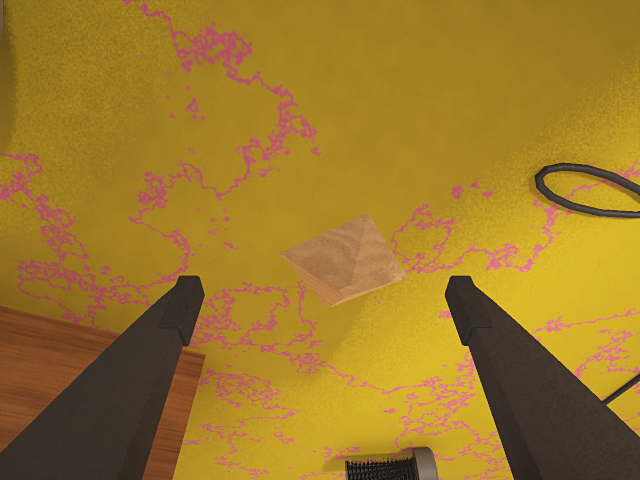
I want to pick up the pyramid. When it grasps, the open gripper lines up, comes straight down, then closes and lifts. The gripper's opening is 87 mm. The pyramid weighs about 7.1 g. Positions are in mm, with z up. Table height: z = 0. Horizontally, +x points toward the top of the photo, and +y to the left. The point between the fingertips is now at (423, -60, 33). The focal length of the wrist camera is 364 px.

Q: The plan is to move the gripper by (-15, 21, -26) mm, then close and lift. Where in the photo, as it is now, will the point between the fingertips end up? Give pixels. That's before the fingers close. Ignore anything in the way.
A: (275, 266)

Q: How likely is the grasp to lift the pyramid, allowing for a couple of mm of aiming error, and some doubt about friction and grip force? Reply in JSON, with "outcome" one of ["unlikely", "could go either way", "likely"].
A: {"outcome": "unlikely"}

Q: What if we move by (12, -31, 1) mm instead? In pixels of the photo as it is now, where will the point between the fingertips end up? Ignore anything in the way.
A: (418, 263)

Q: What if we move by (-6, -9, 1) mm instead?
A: (350, 297)

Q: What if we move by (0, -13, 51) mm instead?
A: (380, 436)

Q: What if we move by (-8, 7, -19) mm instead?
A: (307, 266)

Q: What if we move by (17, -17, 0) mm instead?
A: (377, 249)

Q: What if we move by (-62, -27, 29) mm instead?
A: (390, 443)
